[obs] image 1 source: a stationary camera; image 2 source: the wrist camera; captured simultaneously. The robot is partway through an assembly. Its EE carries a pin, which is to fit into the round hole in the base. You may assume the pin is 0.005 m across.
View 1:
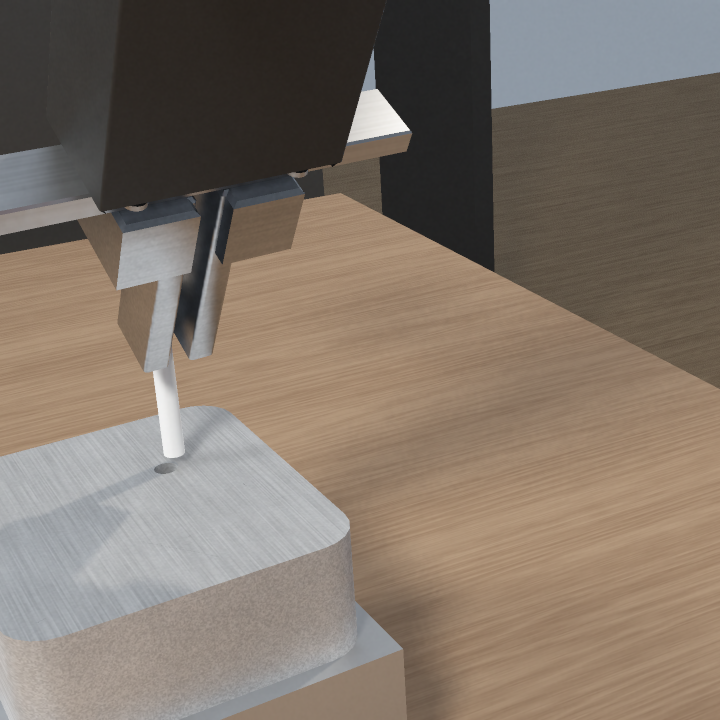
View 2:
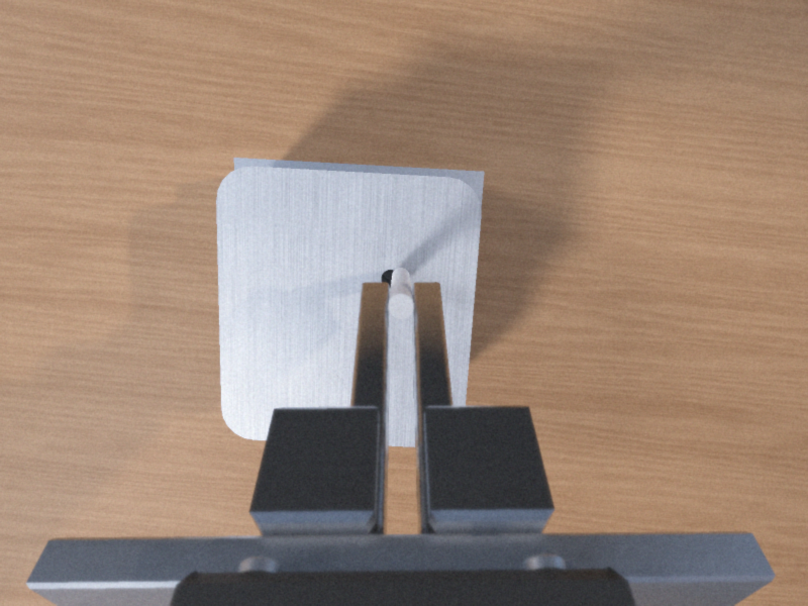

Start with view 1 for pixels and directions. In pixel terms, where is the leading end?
[174, 453]

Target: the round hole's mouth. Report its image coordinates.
[165, 468]

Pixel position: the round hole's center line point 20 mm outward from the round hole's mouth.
[155, 391]

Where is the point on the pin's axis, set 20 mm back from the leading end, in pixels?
[164, 376]

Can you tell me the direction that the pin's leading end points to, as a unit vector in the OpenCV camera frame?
[0.06, 0.92, 0.38]

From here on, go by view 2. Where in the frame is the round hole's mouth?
[390, 279]

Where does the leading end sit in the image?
[400, 276]

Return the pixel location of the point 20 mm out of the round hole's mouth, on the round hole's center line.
[388, 290]

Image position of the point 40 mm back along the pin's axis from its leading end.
[401, 303]

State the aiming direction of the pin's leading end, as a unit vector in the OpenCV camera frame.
[-0.01, -0.19, 0.98]

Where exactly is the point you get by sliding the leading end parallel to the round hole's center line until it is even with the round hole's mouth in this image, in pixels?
[400, 275]

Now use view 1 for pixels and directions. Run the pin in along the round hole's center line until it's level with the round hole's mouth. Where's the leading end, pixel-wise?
[175, 462]

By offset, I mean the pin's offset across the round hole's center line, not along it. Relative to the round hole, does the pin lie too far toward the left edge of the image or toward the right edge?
It lies too far toward the right edge.

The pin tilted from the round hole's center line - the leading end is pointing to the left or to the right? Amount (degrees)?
0°

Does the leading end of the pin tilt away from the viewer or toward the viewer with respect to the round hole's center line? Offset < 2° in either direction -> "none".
none

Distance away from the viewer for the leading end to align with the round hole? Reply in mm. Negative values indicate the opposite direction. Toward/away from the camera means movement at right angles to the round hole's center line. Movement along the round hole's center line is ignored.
-2
